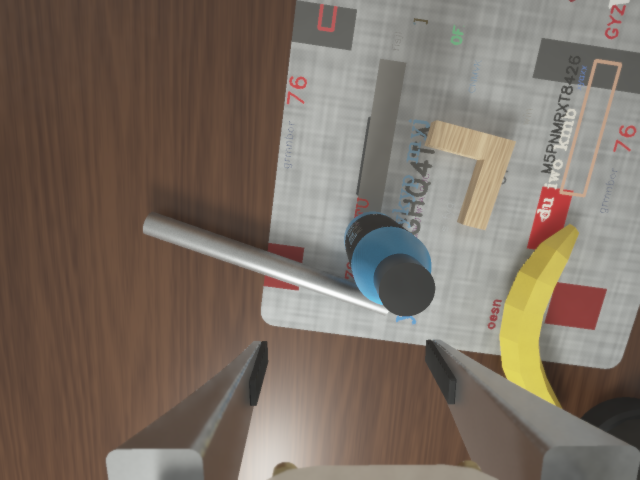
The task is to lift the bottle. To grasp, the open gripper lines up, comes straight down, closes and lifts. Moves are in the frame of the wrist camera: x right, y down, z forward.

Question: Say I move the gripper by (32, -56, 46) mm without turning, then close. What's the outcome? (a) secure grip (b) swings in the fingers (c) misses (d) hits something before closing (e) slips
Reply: c
